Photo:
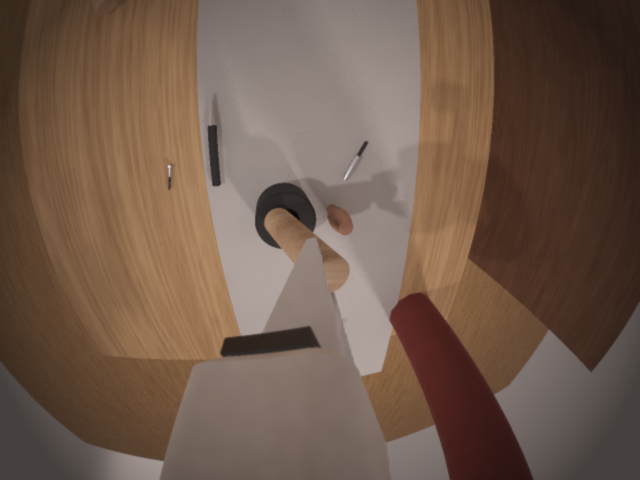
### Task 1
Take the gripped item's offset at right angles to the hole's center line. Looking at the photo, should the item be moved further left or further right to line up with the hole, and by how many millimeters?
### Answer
Further right, 8 mm

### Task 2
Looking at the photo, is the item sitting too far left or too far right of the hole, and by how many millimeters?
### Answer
Too far left, 8 mm

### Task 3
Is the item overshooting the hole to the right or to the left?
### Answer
left

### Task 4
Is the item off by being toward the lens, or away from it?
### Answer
Toward the lens, 3 mm.

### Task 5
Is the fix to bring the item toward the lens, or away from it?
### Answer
Away from the lens, 3 mm.

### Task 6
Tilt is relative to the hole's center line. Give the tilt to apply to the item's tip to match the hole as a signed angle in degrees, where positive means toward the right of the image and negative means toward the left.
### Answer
+15°
